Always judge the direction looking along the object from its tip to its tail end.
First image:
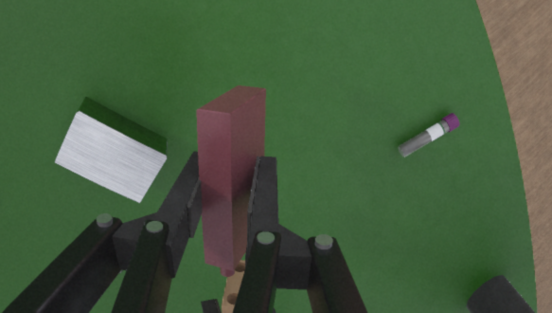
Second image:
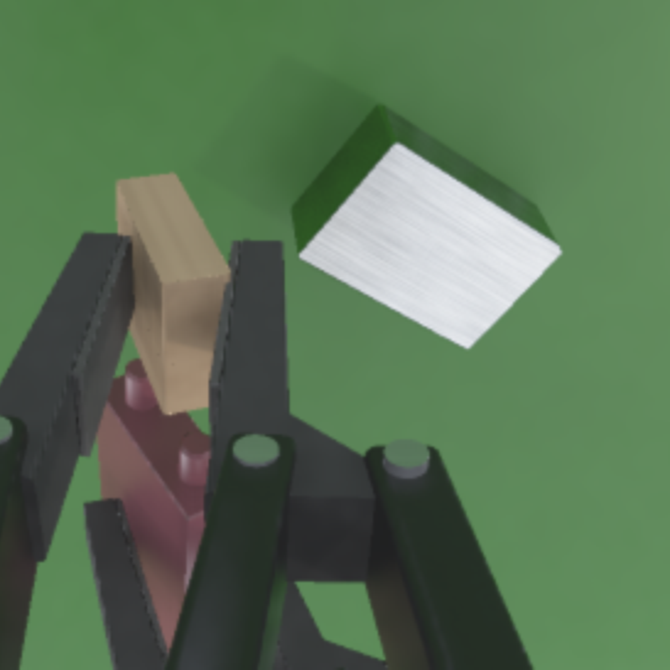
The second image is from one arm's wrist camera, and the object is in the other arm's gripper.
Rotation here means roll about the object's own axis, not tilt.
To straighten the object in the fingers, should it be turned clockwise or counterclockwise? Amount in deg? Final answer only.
clockwise, 15°
